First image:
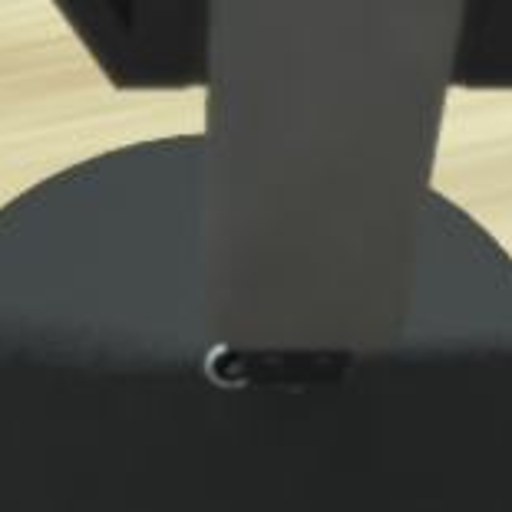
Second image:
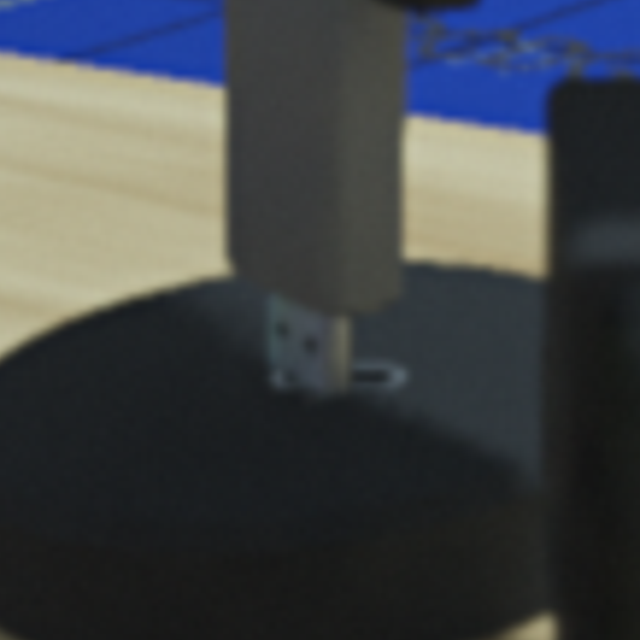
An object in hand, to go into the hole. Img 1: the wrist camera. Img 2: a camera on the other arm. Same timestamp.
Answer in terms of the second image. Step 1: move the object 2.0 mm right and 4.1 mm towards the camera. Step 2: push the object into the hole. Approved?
No. That move goes the wrong way. Swing the object's top 6.5° left, pivoting on its tip. Turn it 37.2° counterclockwise, as seen from its top. Shift the object 2.0 mm right and 4.1 mm away from the camera. Then guide it straight in.
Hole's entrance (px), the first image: (259, 346)
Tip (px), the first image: (293, 373)
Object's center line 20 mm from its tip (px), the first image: (313, 185)
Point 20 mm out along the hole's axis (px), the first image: (257, 182)
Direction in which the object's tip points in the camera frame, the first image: [0.00, 0.74, 0.67]
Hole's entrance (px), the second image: (338, 377)
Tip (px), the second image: (311, 377)
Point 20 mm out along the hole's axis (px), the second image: (310, 113)
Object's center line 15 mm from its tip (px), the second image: (313, 175)
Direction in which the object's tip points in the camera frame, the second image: [-0.03, 0.94, 0.34]
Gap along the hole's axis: 1.8 mm
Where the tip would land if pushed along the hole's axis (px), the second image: (313, 401)
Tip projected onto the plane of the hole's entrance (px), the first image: (293, 386)

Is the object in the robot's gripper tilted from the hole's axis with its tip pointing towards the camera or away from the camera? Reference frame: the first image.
Towards

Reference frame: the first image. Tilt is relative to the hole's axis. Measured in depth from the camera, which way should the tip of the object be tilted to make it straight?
Away from the camera
